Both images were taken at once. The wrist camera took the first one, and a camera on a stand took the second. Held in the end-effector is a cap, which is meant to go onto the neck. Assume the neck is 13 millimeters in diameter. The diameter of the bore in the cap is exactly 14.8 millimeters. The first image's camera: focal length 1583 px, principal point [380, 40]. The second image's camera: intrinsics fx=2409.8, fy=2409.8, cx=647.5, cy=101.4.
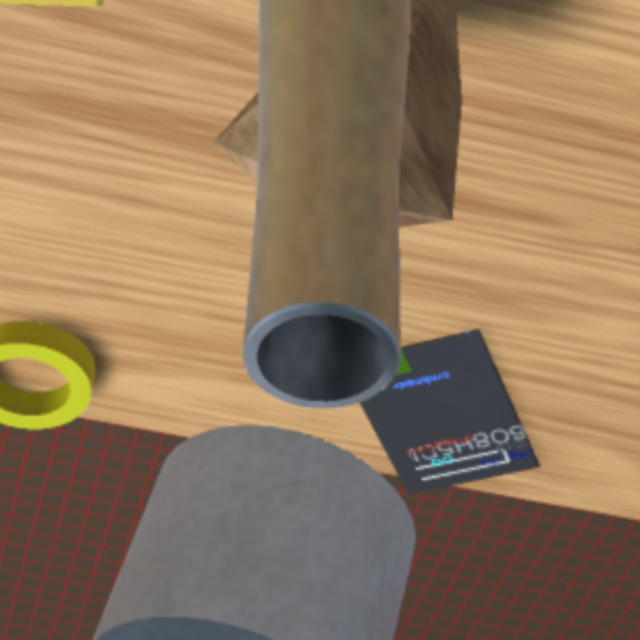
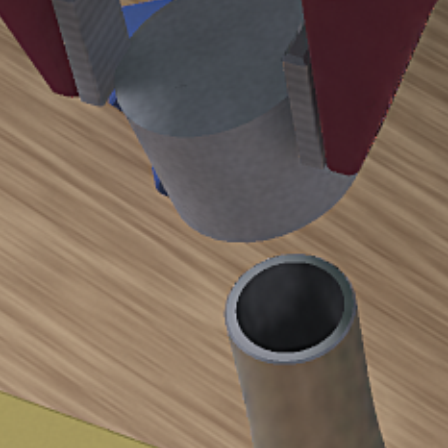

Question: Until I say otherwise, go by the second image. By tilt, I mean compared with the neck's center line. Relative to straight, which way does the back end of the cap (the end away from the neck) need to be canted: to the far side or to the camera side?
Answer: Camera side
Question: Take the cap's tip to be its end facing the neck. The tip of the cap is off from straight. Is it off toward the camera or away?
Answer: toward
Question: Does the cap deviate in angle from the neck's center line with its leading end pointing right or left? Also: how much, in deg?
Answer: Right, 10°
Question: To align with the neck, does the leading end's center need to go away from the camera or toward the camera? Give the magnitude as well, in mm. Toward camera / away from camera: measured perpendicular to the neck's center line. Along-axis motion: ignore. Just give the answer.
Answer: Toward, 4.4 mm
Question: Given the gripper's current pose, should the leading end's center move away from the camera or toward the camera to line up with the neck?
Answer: Toward
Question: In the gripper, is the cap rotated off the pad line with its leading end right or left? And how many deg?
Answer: Right, 12°
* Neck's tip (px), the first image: [321, 359]
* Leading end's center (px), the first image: [286, 510]
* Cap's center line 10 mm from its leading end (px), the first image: [247, 634]
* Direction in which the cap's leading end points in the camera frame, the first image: [0.21, -0.59, 0.78]
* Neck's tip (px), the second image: [290, 306]
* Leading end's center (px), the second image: [268, 165]
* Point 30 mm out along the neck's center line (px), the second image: [253, 122]
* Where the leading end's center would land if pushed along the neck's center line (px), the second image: [289, 269]
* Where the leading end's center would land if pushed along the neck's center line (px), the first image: [297, 325]
